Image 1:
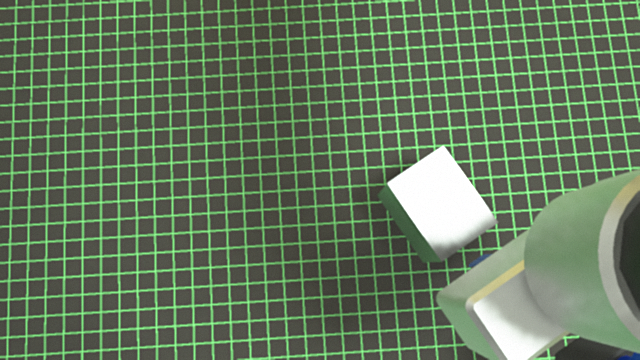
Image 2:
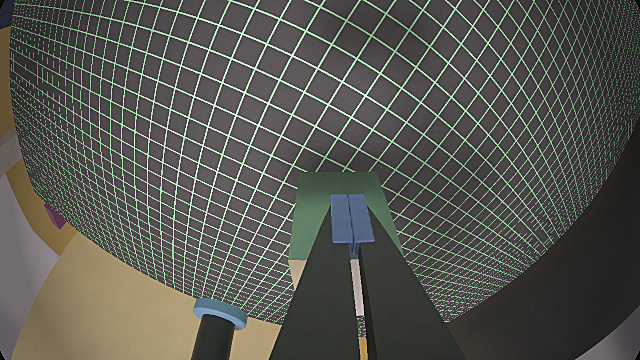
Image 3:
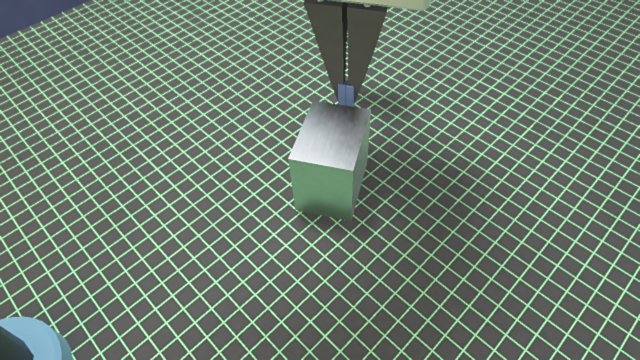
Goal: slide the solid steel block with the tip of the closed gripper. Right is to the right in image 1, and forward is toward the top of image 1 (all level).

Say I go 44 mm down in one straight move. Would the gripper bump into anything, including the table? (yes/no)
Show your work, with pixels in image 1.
Path of the gripper's tip: (478, 264) to (463, 264)
Height above the table: 53 mm to 9 mm
Nothing is in the way.
Answer: no
